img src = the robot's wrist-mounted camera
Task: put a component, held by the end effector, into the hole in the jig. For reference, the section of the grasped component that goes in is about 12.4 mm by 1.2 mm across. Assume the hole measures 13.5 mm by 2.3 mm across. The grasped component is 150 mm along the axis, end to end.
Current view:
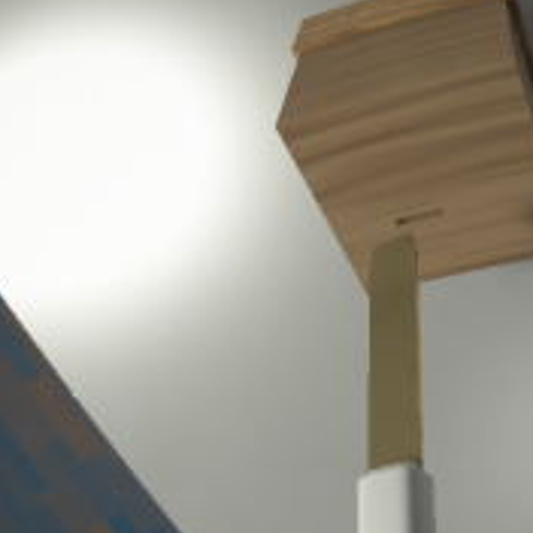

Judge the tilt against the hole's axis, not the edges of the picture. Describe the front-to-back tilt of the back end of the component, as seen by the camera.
Leaning away from the camera
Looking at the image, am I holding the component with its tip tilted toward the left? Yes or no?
Yes
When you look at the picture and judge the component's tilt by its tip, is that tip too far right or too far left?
The tip is too far left.
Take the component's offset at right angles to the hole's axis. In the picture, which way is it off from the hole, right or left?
left
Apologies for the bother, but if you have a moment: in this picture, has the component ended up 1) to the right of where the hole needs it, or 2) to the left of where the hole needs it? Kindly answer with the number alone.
2
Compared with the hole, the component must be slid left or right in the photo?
Right
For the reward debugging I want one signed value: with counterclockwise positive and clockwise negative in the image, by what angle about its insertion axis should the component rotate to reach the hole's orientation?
-9°
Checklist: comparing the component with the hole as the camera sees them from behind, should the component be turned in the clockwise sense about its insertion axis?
Yes
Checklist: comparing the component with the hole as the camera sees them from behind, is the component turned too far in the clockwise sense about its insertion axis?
No
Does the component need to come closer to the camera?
No.
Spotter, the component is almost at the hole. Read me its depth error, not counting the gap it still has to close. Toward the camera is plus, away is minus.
+13.5 mm
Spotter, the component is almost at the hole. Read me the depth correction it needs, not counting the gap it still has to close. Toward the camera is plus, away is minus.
-13.5 mm
